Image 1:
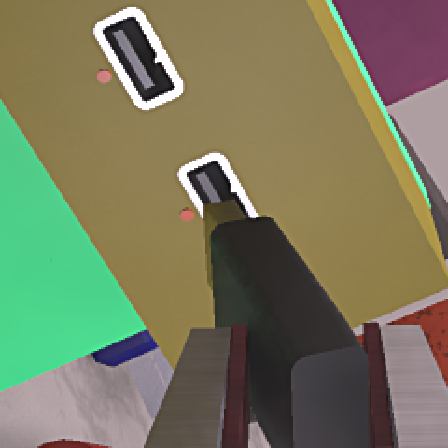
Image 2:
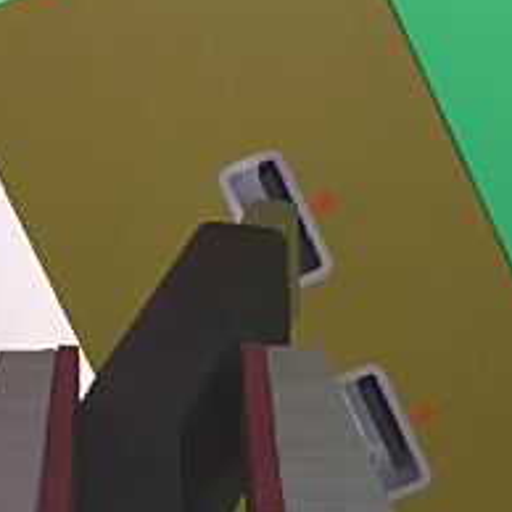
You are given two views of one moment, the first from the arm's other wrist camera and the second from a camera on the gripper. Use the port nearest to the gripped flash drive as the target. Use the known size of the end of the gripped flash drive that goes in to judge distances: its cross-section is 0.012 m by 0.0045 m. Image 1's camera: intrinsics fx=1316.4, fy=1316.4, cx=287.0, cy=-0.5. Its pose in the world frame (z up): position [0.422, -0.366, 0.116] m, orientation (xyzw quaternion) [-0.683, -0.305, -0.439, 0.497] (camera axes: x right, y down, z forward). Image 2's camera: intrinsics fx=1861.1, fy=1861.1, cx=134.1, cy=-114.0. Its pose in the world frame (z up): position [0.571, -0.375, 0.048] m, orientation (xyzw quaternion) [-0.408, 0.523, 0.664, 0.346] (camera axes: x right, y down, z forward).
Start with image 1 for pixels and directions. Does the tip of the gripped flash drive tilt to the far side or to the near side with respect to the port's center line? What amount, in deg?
Far side, 7°
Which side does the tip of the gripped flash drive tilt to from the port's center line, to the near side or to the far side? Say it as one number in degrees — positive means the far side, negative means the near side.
+7
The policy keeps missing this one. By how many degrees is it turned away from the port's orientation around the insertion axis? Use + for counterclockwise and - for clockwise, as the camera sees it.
-24°
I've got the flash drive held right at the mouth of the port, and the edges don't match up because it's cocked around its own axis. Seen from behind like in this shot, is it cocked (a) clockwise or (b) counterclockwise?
a
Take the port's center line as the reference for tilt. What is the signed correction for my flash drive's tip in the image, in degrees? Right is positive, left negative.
15°
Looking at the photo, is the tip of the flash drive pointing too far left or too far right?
It's pointing too far left.
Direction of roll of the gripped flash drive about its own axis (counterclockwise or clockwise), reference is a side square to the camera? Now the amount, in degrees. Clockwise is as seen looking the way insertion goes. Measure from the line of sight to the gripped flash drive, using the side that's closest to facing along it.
Clockwise, 25°
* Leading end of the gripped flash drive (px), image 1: (220, 241)
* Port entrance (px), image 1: (220, 199)
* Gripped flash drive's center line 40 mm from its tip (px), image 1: (315, 397)
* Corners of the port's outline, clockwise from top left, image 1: (184, 172), (217, 158), (255, 225), (223, 239)
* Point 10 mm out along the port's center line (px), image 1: (221, 237)
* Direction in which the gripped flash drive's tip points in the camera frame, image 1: [-0.31, -0.26, 0.91]
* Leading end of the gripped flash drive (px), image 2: (277, 256)
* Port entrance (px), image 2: (275, 222)
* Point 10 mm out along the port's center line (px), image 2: (276, 254)
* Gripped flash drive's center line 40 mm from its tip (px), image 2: (149, 476)
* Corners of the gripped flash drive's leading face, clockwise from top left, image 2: (253, 197), (298, 202), (300, 315), (255, 309)
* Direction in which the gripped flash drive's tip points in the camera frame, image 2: [0.32, -0.25, 0.92]
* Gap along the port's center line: 10.8 mm
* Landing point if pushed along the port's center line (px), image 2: (276, 221)
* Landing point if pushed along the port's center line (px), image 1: (220, 199)
